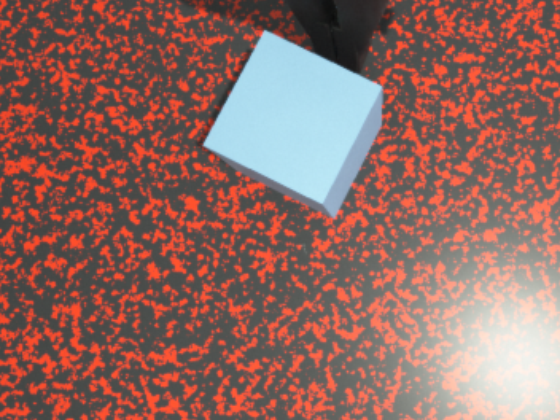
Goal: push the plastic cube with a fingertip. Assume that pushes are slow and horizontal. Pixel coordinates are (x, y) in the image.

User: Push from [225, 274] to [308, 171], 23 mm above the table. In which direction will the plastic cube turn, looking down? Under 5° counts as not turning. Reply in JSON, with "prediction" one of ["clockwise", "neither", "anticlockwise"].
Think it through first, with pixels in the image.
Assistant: In the image, it goes mostly up.
The center of mass is at [302, 133].
The push's line passes right of the center of mass.
Pushing up, right of the center of mass, turns it counterclockwise.
Answer: {"prediction": "anticlockwise"}
